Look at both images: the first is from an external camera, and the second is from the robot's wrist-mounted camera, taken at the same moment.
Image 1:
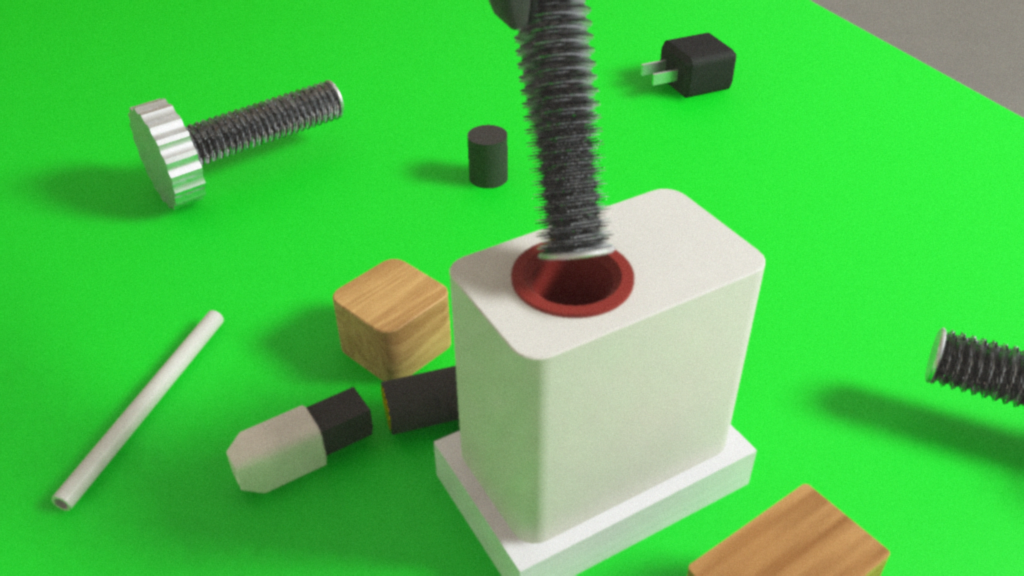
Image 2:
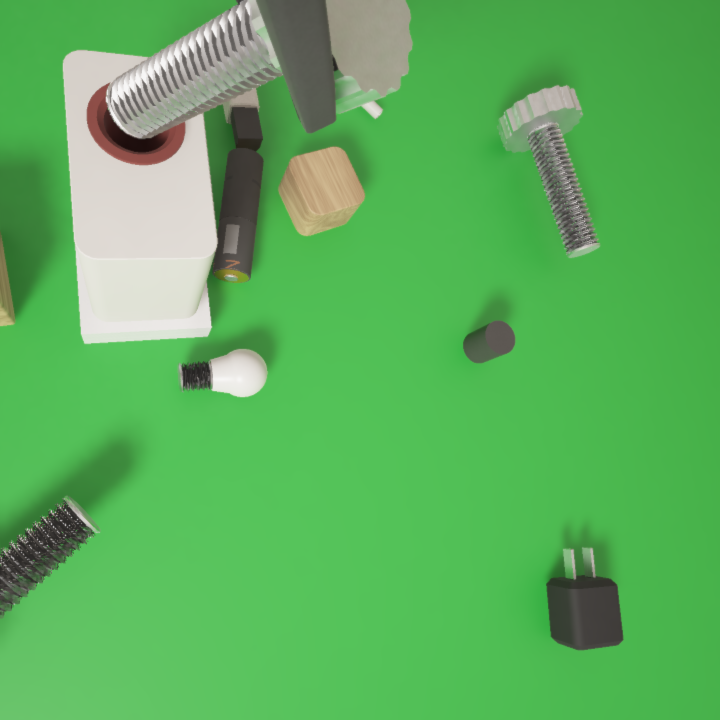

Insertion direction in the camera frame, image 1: [0.01, 0.77, 0.63]
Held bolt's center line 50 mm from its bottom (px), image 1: (555, 52)
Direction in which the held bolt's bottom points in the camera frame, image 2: [-0.80, 0.04, 0.60]
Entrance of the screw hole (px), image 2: (137, 120)
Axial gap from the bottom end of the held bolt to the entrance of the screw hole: 6.7 mm
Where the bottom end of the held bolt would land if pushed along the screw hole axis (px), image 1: (575, 276)

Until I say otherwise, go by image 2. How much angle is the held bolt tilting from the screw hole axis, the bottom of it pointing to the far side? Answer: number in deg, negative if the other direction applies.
10

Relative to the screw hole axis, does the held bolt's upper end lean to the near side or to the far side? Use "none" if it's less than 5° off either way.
Near side

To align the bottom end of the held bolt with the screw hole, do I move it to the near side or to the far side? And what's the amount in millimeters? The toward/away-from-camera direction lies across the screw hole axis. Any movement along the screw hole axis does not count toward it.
Far side, 0.2 mm
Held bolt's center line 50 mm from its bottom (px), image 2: (235, 54)
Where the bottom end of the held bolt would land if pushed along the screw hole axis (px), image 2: (133, 120)
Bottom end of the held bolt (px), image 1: (576, 255)
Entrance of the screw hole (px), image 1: (572, 273)

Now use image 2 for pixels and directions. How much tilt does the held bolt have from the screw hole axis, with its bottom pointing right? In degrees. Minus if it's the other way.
-32

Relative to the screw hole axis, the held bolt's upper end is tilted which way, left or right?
Right
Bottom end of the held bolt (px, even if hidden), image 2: (133, 108)
